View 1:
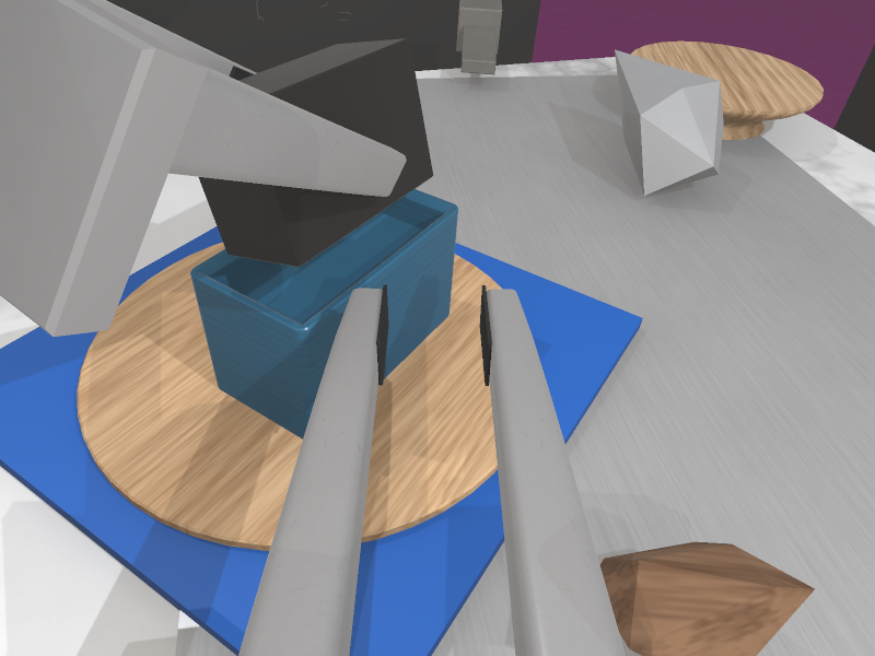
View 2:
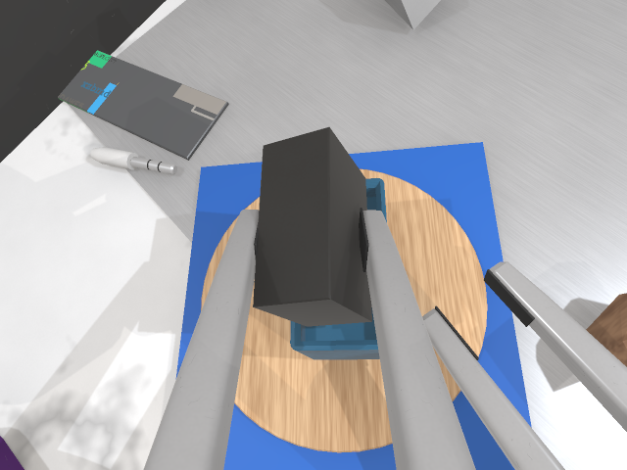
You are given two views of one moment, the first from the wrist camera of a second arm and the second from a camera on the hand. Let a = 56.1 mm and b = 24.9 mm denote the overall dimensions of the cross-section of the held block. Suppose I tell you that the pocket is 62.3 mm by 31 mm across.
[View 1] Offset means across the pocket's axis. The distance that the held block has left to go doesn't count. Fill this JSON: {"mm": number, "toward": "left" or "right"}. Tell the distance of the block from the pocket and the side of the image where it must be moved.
{"mm": 0.9, "toward": "left"}

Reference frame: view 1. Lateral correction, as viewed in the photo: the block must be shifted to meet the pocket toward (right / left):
Left

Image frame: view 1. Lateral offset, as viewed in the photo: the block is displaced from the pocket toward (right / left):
Right

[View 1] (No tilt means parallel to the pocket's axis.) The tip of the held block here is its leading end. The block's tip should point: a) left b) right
a

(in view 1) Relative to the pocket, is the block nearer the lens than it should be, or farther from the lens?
Farther

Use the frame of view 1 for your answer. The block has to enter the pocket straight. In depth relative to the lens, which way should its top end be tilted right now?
Toward the lens

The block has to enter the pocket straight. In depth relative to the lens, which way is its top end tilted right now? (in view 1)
Away from the lens

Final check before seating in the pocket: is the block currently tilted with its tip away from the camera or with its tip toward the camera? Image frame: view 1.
It is tilted with its tip 11° toward the camera.
